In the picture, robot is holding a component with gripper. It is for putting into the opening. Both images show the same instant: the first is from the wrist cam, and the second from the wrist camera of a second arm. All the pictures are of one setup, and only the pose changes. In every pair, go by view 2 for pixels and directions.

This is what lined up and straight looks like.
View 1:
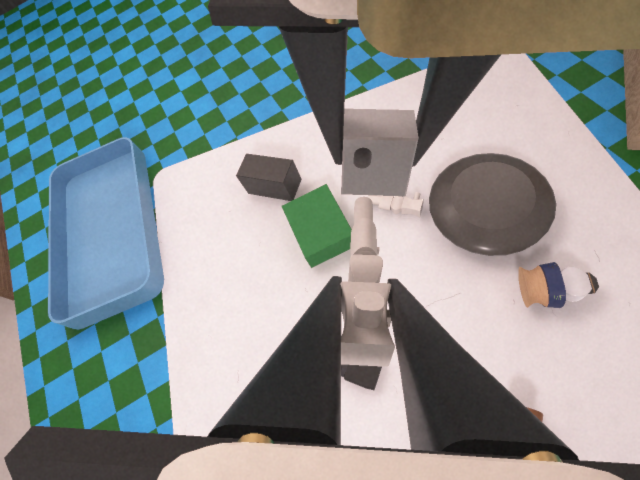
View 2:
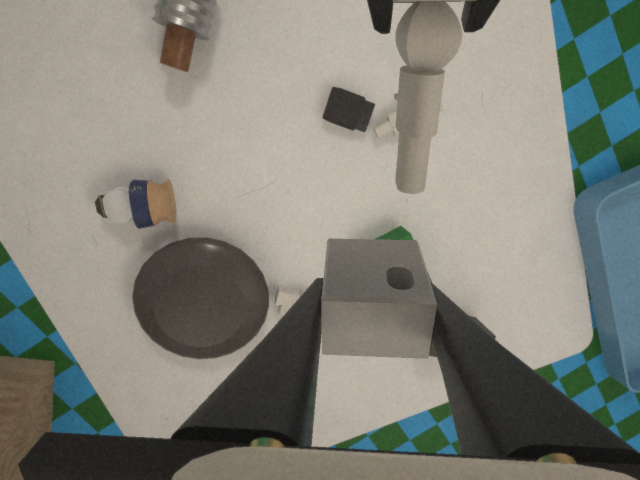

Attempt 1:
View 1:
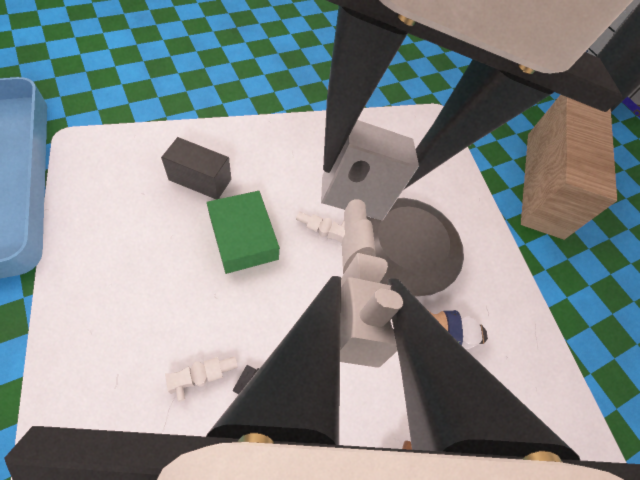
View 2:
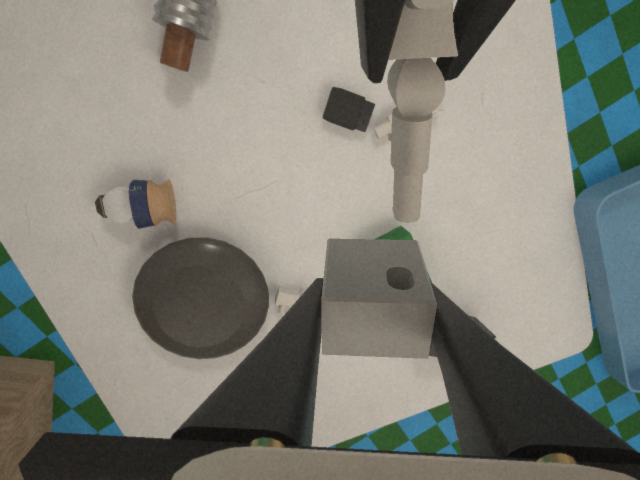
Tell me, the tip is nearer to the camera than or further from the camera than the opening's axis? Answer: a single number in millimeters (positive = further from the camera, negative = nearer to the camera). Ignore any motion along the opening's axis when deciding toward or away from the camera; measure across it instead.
4
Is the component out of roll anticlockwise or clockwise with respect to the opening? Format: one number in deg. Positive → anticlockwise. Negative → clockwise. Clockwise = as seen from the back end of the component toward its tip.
0.3
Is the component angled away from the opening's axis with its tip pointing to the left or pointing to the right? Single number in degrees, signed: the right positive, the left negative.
2.3
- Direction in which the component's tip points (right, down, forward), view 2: [0.06, 0.87, 0.49]

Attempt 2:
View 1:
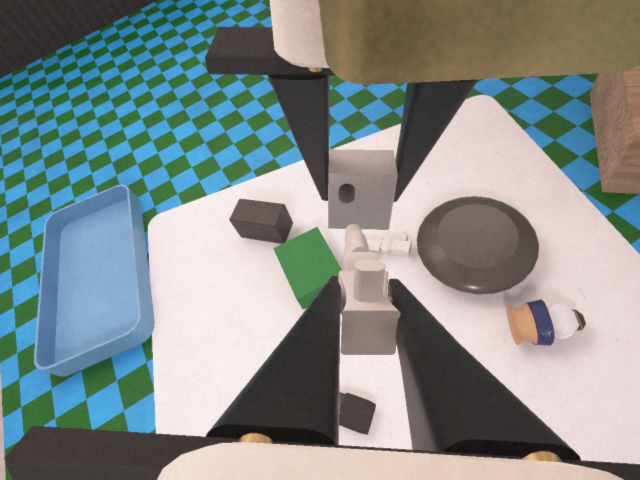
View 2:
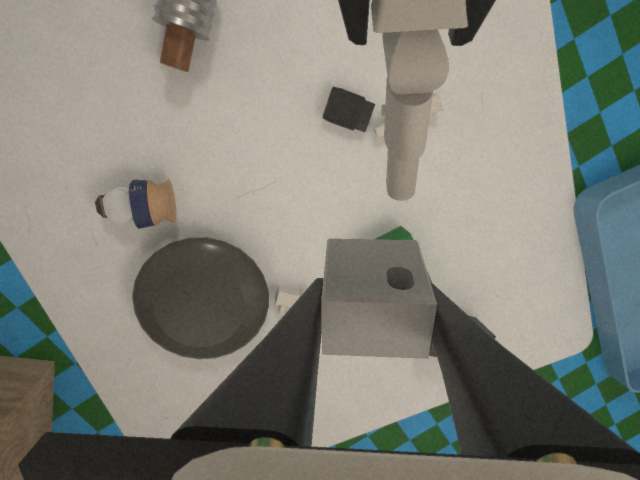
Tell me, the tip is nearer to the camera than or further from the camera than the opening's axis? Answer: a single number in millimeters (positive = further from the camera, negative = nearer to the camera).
0
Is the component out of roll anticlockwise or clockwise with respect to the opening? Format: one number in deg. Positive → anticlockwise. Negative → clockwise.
-0.3
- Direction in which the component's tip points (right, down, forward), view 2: [0.08, 0.69, 0.72]

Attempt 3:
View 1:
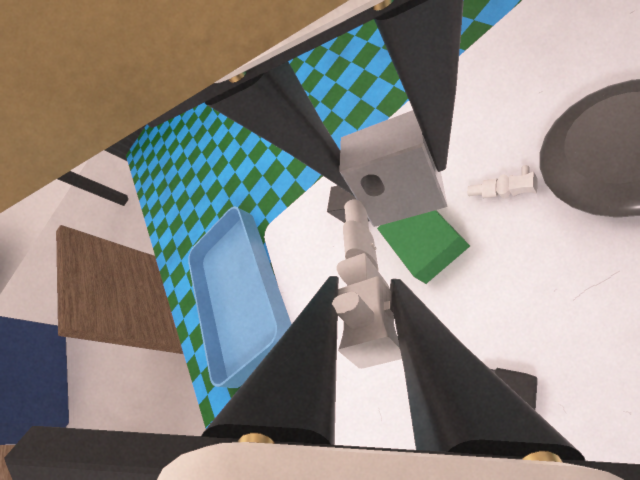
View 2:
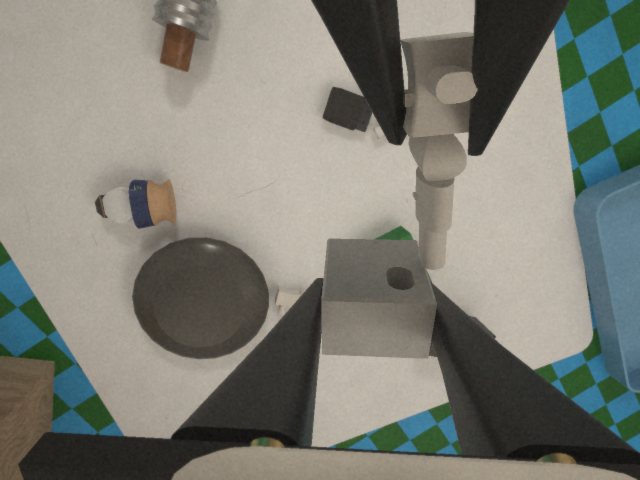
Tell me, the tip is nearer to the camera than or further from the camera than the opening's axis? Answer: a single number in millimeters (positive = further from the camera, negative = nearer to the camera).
8
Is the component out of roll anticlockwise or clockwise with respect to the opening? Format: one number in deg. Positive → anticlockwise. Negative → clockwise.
1.8
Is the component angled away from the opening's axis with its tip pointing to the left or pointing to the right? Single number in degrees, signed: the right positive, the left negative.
5.3
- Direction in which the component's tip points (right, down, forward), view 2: [0.11, 0.87, 0.49]
